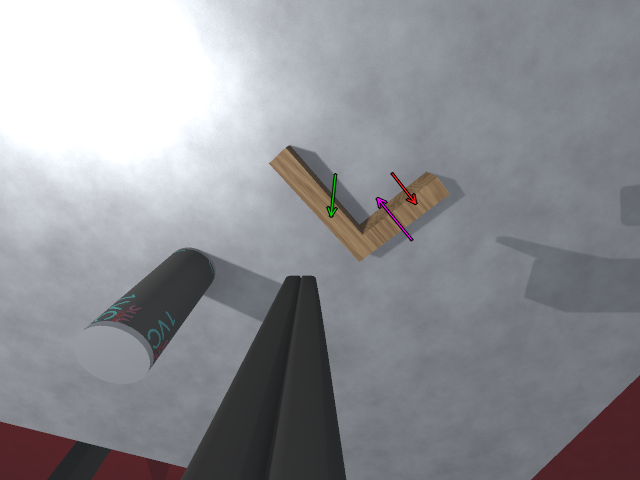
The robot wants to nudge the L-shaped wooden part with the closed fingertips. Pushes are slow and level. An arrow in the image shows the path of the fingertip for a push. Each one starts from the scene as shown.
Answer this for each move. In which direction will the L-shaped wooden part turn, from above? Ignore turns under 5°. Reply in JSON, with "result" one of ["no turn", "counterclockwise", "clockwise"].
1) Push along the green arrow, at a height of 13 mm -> {"result": "counterclockwise"}
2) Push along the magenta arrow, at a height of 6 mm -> {"result": "counterclockwise"}
